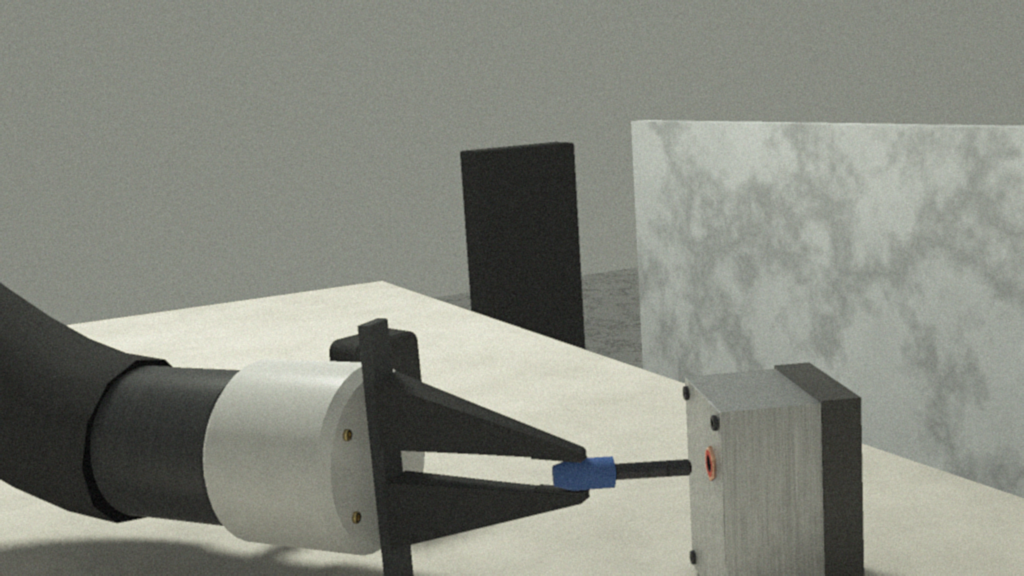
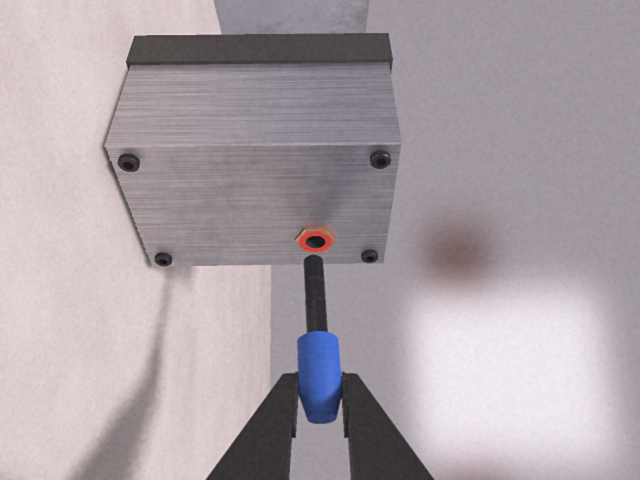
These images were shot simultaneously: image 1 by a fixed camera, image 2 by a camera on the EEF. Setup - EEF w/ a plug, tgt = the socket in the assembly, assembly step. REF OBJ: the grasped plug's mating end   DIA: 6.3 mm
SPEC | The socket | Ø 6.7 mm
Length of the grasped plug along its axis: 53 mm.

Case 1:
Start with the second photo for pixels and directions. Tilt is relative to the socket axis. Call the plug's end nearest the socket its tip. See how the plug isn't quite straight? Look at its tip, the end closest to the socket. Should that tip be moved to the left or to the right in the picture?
Right

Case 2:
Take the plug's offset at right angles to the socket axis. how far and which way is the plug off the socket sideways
0.8 mm left

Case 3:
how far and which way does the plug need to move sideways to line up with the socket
0.8 mm right

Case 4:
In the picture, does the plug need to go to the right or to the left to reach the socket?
It needs to go to the right.
